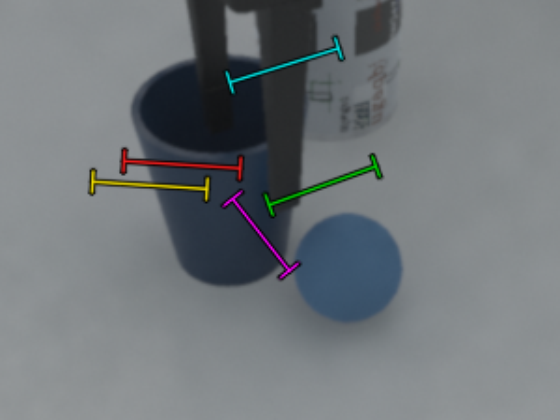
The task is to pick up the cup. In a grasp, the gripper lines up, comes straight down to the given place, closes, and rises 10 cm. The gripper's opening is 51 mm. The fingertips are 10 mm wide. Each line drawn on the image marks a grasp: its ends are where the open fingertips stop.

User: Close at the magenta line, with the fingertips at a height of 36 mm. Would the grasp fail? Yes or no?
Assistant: No
